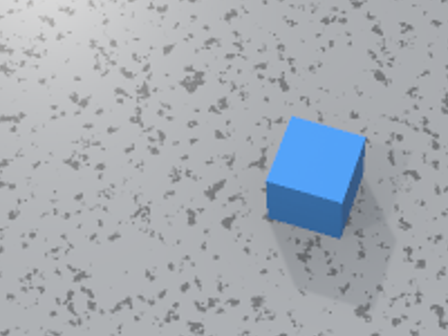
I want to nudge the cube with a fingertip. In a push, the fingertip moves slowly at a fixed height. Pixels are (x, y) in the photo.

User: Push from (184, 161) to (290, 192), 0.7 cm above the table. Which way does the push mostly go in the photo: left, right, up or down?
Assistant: right

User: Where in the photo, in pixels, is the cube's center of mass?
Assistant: (316, 177)

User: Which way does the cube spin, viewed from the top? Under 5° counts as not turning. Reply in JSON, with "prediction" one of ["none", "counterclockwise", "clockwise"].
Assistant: {"prediction": "counterclockwise"}
